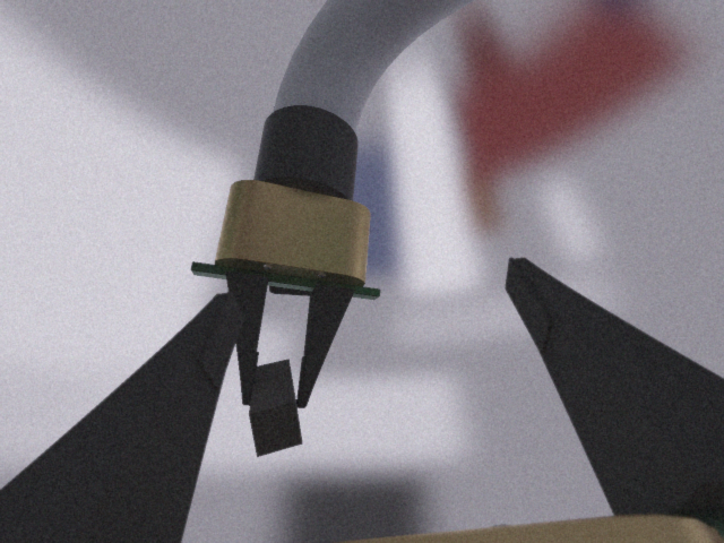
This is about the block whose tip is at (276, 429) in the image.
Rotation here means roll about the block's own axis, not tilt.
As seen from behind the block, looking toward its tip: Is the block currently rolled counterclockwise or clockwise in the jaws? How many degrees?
Clockwise, 18°
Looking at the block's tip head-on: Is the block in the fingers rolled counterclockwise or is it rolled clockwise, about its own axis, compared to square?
Counterclockwise
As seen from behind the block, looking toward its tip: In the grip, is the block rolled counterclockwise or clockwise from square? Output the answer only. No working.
Clockwise
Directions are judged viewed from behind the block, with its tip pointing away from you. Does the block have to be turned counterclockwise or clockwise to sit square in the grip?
Counterclockwise
